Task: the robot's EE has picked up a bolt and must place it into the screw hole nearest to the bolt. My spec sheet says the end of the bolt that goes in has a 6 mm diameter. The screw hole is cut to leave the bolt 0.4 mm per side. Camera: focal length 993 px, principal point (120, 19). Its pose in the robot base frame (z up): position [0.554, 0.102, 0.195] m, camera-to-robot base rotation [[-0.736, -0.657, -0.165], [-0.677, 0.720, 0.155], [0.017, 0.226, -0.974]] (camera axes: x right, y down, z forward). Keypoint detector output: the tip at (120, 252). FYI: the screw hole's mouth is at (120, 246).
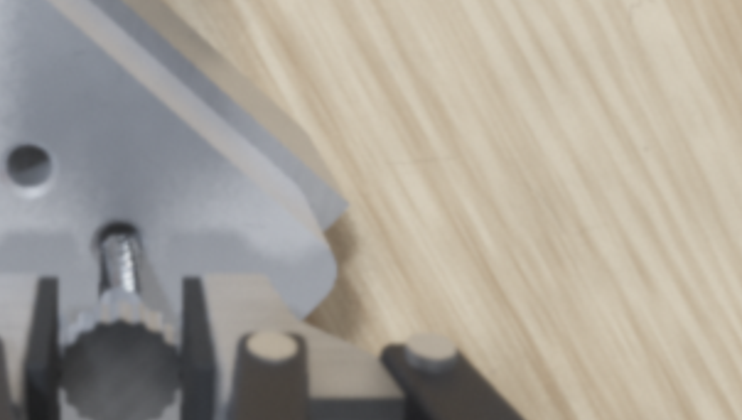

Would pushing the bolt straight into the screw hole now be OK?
Yes. It's lined up and straight, so slide it straight in.
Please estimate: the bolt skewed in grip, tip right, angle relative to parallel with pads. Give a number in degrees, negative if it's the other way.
0.0
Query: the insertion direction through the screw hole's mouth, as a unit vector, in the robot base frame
[0.00, 0.00, -1.00]
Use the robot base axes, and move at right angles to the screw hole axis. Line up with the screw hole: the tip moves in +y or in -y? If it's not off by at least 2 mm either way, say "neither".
neither
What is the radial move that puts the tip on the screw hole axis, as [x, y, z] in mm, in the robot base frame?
[0.0, 0.0, 0.0]
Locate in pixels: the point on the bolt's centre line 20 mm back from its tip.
(120, 324)
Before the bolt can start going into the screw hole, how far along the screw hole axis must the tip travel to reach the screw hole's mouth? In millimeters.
2 mm
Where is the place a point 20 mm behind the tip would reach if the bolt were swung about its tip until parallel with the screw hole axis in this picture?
(123, 324)
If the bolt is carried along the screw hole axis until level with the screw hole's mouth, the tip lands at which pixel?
(120, 245)
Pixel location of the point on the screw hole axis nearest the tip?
(120, 252)
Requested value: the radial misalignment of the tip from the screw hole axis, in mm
0
